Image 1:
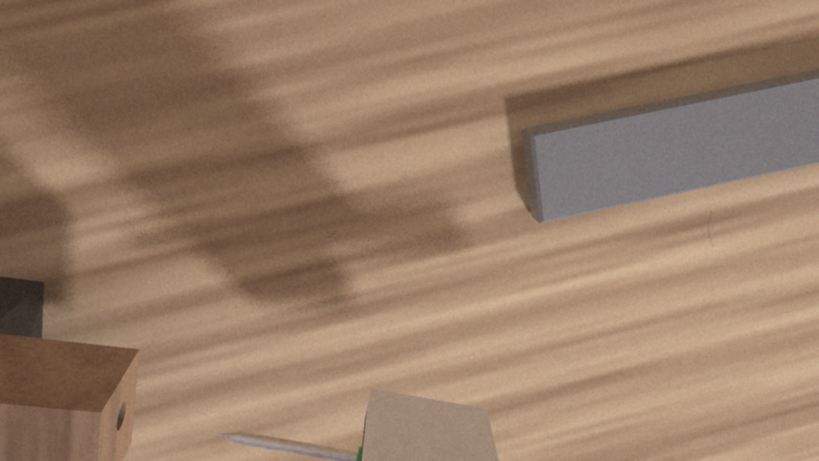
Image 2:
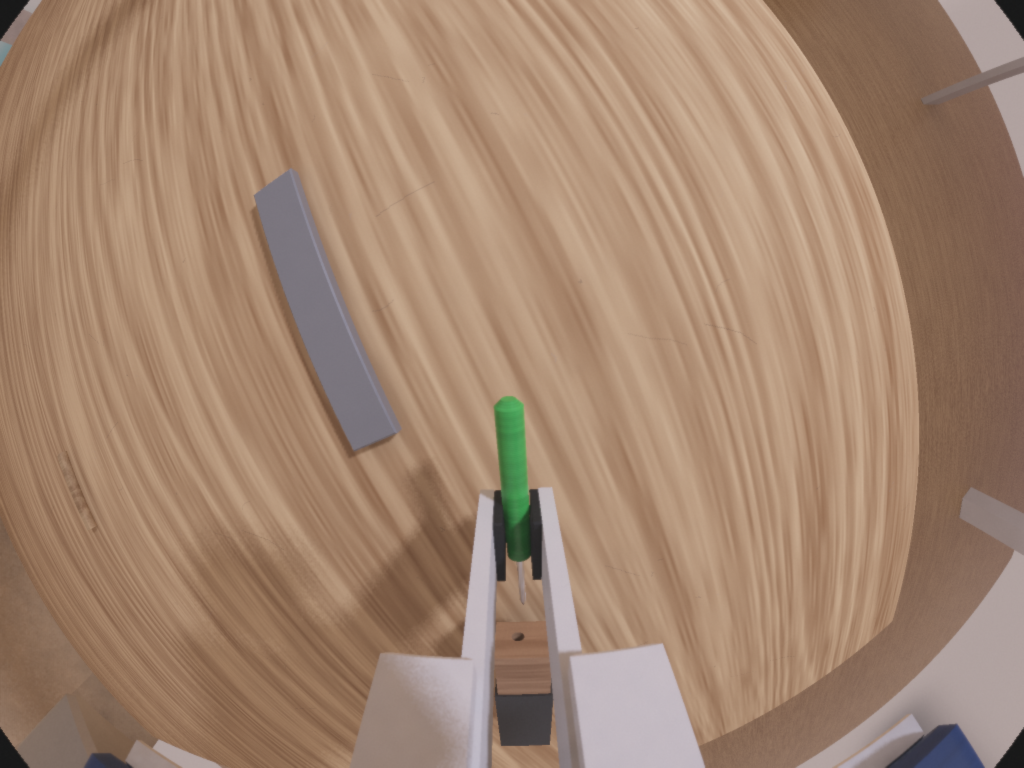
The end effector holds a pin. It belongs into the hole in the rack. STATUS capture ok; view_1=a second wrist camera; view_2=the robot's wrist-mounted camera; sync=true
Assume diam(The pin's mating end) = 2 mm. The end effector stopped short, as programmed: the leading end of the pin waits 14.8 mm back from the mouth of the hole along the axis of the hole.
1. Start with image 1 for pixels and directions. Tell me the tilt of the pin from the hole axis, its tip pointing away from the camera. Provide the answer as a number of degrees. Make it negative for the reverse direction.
9
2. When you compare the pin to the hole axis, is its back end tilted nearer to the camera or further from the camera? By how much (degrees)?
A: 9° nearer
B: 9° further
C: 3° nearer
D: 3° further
A
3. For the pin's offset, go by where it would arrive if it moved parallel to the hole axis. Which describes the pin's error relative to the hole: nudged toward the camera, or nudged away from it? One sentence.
It's nudged away from the camera.
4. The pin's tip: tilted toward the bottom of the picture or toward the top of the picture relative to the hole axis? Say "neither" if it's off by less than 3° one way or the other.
Up
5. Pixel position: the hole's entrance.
[121, 416]
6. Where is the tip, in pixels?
[220, 434]
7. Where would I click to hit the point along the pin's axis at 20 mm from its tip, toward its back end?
[345, 455]
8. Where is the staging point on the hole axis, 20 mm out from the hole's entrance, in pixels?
[255, 427]
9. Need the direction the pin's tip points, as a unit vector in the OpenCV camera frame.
[-0.98, -0.18, -0.01]
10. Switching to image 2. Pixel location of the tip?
[523, 604]
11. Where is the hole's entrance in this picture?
[518, 636]
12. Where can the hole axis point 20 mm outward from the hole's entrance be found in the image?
[516, 593]
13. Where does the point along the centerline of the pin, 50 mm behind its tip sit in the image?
[513, 473]
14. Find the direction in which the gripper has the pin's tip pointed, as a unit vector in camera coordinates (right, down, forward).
[0.06, 0.94, 0.34]
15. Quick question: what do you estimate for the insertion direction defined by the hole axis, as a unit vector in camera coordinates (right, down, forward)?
[0.03, 0.99, 0.17]
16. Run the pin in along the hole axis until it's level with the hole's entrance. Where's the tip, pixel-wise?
[524, 635]
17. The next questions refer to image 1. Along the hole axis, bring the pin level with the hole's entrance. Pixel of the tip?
[121, 425]
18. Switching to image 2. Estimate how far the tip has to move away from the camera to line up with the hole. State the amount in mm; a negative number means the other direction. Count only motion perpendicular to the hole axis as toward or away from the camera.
0
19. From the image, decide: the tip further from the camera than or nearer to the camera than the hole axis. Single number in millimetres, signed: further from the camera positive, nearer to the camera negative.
0
